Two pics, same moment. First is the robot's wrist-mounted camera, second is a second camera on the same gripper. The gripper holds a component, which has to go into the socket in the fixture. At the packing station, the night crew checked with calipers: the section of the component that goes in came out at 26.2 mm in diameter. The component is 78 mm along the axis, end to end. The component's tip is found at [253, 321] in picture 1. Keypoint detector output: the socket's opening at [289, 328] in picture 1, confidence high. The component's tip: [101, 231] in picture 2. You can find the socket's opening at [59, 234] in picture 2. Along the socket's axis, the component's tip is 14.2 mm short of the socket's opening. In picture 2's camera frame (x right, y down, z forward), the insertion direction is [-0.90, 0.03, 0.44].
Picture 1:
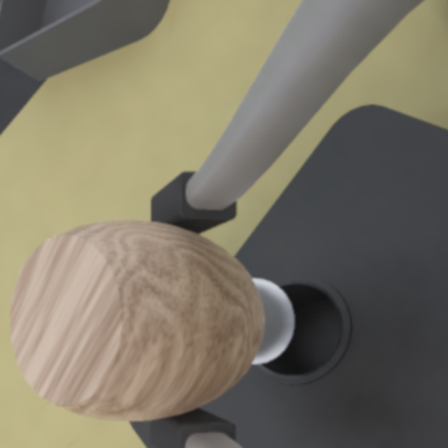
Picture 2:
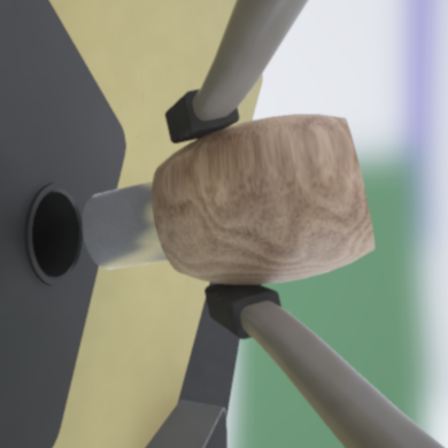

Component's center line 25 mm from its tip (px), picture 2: [169, 219]
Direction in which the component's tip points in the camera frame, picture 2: [-0.87, 0.19, 0.45]
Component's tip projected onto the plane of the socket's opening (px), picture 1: [275, 328]
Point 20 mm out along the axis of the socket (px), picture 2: [111, 234]
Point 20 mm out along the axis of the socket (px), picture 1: [257, 317]
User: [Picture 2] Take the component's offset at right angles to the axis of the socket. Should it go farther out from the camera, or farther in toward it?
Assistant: Farther in toward the camera, 4 mm.
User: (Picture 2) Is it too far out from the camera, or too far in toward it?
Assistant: Too far out from the camera, 4 mm.
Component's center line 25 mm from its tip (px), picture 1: [207, 320]
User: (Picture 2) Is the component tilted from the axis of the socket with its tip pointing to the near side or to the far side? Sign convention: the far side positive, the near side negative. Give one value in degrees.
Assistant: 2
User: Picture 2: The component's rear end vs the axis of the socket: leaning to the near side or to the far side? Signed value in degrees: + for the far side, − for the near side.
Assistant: -2
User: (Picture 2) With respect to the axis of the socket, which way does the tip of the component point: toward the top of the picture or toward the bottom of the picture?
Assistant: Down
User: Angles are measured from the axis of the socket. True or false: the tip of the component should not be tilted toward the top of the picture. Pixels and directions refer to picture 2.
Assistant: False
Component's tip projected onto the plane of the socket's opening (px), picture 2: [66, 231]
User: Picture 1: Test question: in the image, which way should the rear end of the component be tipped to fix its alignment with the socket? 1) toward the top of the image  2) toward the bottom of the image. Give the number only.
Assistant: 1
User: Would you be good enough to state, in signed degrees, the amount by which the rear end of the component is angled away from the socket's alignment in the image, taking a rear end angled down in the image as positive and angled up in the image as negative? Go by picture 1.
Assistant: +9°
